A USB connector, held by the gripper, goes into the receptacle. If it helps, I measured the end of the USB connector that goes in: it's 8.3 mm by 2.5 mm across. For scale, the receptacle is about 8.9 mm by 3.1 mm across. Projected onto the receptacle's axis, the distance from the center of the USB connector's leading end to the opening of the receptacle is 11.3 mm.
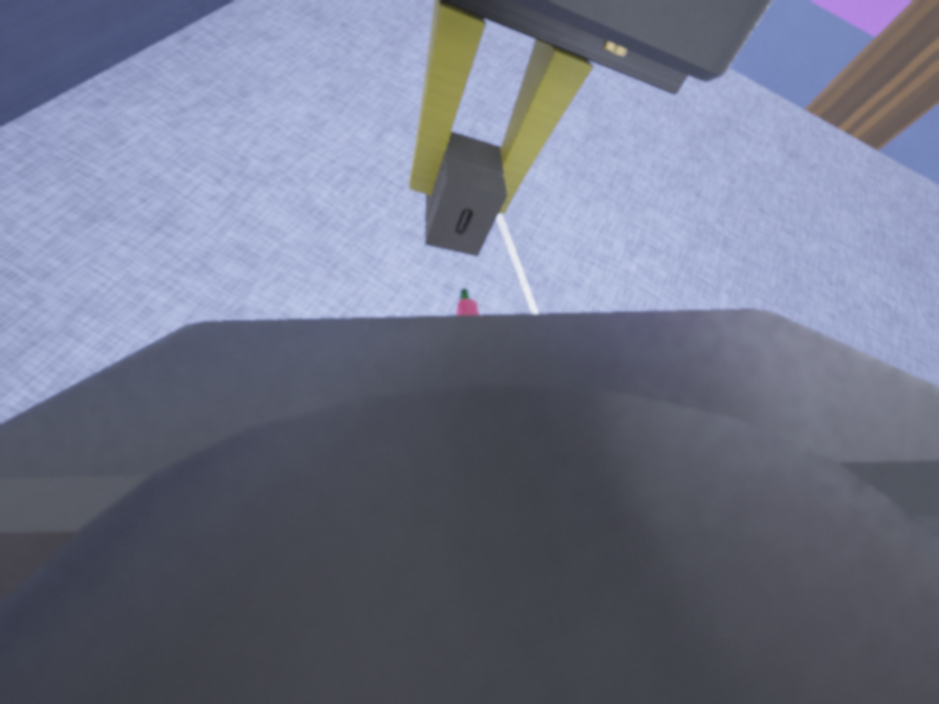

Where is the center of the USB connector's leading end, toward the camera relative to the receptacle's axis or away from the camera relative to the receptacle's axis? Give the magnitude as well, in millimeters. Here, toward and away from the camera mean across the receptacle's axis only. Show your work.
Tip at (463, 299), receptacle at (463, 221)
Gap along the axis ≈ 11.3 mm
Pushed straight in, it lands at (462, 271)
Its miss has a component of 49.0 px away from the camera
Scale that way ≈ 2.65 px/mm
Offset = 49.0 / 2.65 = 18.5 mm
=> 18.5 mm away
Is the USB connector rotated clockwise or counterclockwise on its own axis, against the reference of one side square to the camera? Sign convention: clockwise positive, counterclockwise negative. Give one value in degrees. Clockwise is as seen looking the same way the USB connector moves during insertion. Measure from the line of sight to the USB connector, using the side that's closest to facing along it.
13
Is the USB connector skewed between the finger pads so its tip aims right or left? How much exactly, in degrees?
6 degrees left
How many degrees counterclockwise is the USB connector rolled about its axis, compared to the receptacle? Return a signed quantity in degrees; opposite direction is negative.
13
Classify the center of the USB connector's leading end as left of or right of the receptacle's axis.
left
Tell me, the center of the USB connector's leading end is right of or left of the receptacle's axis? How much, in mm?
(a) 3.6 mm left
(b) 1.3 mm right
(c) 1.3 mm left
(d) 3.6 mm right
c
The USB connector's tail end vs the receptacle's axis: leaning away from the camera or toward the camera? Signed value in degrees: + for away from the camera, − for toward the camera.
-15
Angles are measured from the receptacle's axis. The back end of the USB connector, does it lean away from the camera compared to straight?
No
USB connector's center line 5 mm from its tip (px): (465, 309)
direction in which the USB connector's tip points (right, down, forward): [-0.11, -0.66, 0.75]
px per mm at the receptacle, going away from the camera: 3.0
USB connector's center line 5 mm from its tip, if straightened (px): (464, 313)
